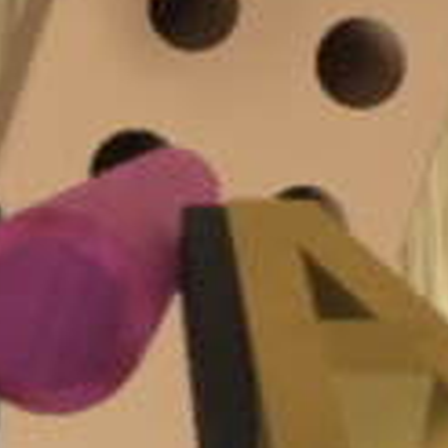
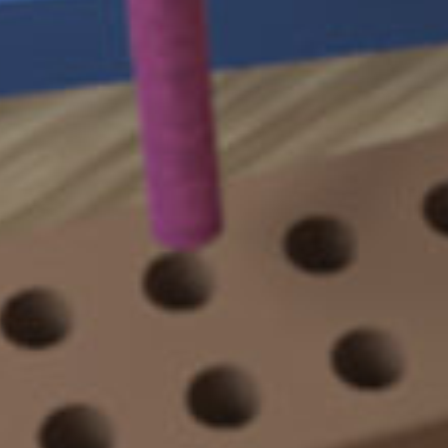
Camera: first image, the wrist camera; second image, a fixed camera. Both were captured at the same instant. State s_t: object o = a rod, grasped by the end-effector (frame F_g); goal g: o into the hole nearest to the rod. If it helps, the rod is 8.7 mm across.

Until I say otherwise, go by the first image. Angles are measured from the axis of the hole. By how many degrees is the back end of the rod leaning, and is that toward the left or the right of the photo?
13°, toward the left.
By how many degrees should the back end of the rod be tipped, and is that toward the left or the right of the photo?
13°, toward the right.
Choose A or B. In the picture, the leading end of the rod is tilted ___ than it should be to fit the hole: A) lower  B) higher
A
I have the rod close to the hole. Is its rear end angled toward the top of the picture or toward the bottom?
Top
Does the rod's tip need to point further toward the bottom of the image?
No
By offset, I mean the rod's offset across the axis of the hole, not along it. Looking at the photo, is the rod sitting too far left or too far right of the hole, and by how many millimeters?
Too far right, 2.1 mm
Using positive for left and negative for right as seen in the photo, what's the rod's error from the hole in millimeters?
-2.1 mm
